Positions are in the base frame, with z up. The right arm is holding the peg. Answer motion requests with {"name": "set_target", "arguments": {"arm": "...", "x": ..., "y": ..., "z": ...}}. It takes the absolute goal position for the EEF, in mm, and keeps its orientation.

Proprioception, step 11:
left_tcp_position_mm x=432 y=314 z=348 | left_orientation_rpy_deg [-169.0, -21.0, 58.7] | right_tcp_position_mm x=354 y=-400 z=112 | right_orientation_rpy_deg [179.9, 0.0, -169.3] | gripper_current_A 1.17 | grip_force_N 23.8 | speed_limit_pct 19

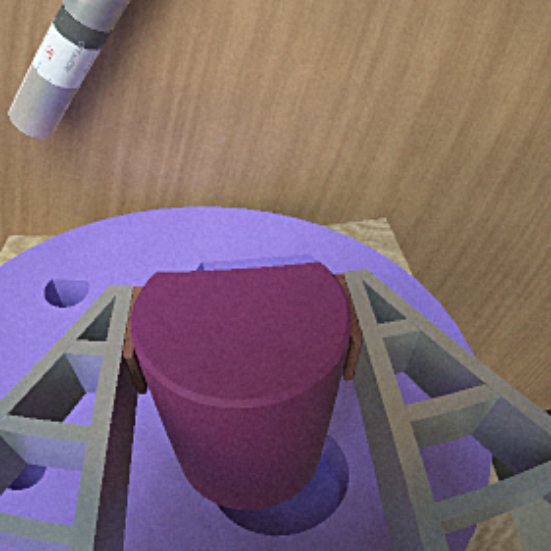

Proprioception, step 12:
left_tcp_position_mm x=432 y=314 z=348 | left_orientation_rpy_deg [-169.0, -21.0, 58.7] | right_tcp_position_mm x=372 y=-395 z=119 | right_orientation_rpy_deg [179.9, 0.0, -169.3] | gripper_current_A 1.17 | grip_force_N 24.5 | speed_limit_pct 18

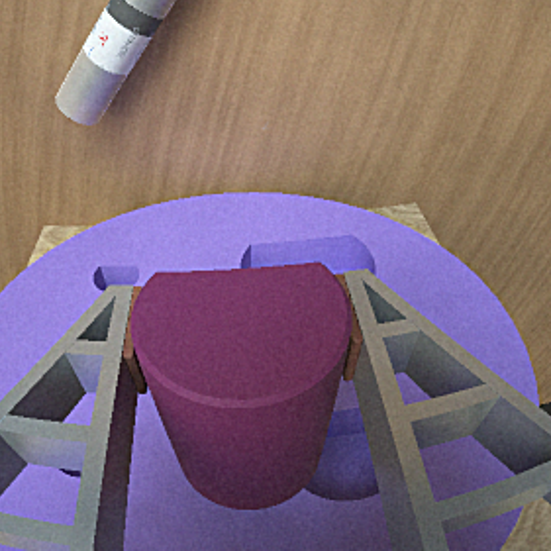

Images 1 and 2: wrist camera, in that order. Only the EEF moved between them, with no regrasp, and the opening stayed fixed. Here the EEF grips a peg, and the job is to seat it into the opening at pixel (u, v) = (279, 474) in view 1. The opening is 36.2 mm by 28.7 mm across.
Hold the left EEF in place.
{"name": "set_target", "arguments": {"arm": "left", "x": 432, "y": 314, "z": 348}}
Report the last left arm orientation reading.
[-169.0, -21.0, 58.7]
